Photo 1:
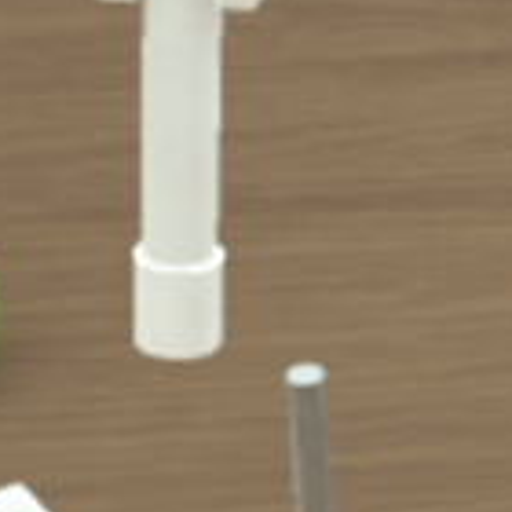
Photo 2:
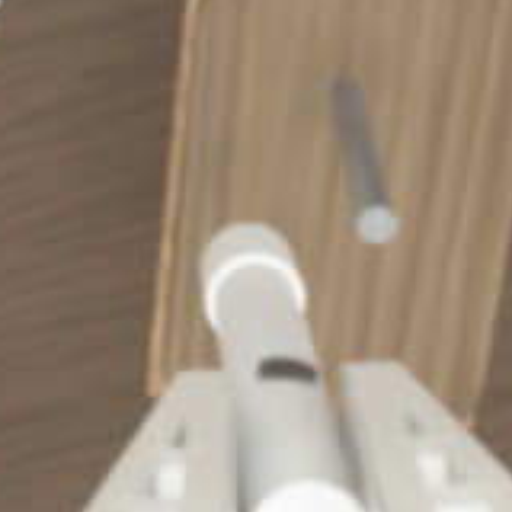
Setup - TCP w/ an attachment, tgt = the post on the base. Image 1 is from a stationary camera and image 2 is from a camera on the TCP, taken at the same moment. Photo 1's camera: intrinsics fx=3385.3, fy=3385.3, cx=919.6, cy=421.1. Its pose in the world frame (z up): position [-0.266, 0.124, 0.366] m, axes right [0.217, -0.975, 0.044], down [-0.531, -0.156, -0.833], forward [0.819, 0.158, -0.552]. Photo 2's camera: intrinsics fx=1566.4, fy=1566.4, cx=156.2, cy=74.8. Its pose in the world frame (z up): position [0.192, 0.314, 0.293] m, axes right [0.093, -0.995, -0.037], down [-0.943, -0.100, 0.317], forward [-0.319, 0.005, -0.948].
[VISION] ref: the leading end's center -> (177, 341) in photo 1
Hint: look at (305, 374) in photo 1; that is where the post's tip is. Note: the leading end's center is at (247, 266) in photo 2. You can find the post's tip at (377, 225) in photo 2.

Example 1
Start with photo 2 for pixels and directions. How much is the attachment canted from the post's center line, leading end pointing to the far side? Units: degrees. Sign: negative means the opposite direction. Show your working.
If it were straight, the attachment would be seen about 25° from end-on
It's seen about 18° from end-on
Its back end leans 25 - 18 = 7° to the near side, so its leading end points to the far side
Answer: 7
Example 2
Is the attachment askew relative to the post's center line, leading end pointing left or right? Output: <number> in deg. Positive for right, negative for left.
-4
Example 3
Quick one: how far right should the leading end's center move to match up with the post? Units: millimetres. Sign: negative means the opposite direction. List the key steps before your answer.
Leading end at (247, 266), post at (377, 225)
Gap along the axis ≈ 5.6 mm
Pushed straight on, it lands at (246, 248)
Its miss has a component of 132.8 px left
Scale that way ≈ 7.65 px/mm
Offset = 132.8 / 7.65 = 17.4 mm
Answer: 17.4
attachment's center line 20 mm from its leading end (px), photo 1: (179, 210)
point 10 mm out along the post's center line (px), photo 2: (385, 257)
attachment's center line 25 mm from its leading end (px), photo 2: (262, 335)
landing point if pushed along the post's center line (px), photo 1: (180, 375)
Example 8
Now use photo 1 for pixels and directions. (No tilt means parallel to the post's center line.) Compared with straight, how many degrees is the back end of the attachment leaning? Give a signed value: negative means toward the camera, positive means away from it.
+6°
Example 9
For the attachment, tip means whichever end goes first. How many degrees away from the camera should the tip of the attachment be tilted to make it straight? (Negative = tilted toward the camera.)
6°
